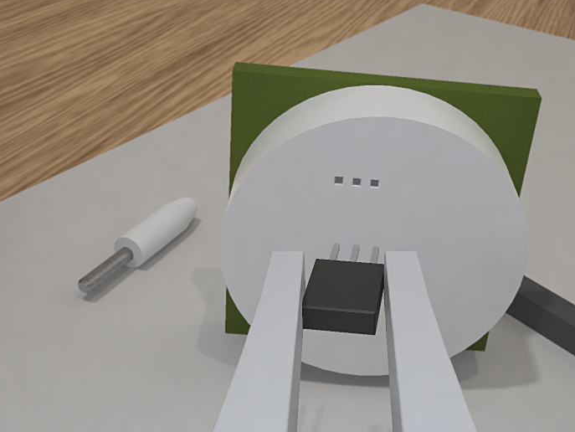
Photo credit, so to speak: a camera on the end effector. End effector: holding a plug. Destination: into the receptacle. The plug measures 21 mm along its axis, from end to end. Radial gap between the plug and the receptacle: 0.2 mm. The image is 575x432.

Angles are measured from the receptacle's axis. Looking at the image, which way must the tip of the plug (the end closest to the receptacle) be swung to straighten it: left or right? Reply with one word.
left
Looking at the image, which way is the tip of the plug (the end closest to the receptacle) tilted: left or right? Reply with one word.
right
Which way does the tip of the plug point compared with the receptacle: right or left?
Right
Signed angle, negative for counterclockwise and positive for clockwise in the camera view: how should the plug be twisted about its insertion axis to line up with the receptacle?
5.4°
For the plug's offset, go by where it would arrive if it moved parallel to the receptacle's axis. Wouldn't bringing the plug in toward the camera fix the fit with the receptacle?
Yes
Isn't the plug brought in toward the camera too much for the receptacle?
No
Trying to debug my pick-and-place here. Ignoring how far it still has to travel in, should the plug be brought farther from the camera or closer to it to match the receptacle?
Closer
